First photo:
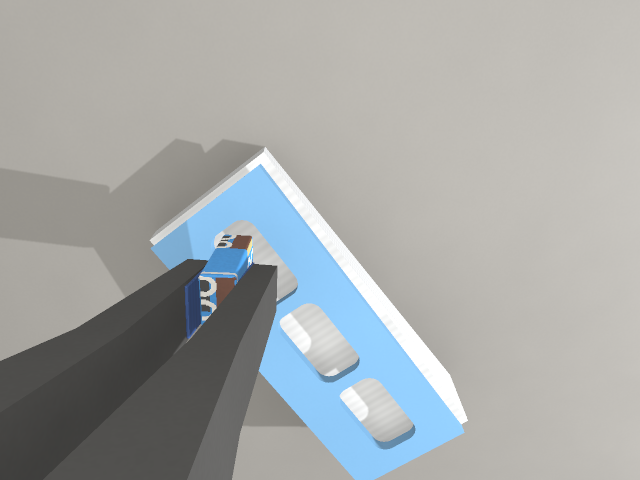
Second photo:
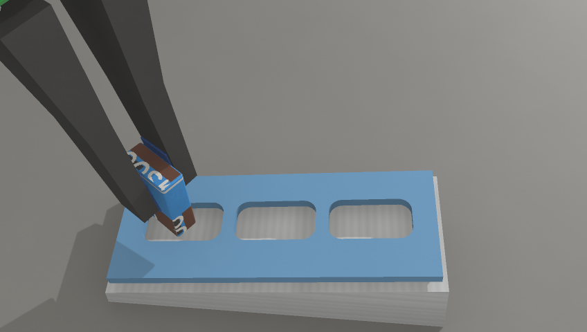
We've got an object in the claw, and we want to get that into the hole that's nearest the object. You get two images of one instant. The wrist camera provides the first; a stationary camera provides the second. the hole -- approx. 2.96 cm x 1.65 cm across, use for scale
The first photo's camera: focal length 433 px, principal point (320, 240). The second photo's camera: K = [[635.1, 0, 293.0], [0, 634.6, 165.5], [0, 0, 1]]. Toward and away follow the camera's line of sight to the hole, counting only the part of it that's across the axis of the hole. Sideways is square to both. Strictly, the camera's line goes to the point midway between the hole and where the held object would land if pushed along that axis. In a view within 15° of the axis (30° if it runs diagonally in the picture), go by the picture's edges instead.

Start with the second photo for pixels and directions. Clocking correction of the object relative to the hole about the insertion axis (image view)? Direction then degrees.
CCW 39 deg

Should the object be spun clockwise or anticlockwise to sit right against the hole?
anticlockwise

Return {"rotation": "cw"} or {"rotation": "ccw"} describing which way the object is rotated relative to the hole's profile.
{"rotation": "cw"}

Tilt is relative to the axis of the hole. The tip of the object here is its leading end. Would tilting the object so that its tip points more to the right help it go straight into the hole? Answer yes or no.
yes

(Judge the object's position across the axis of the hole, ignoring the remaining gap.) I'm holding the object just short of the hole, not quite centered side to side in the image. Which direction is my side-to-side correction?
Rightward.
